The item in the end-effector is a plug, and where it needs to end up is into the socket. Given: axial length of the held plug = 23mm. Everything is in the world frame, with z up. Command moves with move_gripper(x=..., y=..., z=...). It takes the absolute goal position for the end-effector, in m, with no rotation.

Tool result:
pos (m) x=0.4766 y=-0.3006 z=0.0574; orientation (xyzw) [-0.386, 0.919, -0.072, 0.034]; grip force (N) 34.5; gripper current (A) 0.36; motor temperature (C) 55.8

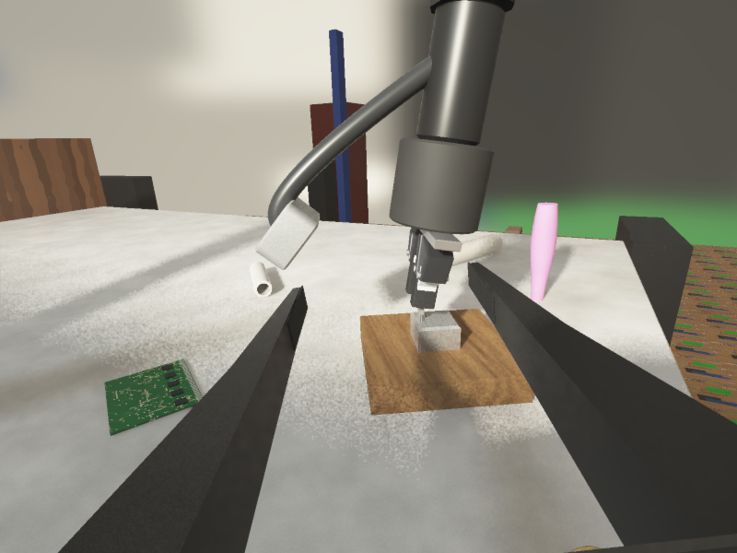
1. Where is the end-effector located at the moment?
x=0.4766 y=-0.3006 z=0.0574
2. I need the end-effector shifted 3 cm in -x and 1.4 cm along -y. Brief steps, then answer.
Now at x=0.4766 y=-0.3006 z=0.0574
Move by x=-0.0300 y=-0.0140 z=0.0000
x: 0.4766 - 0.0300 = 0.4466
y: -0.3006 - 0.0140 = -0.3146
z: 0.0574 + 0.0000 = 0.0574
Answer: move_gripper(x=0.4466, y=-0.3146, z=0.0574)
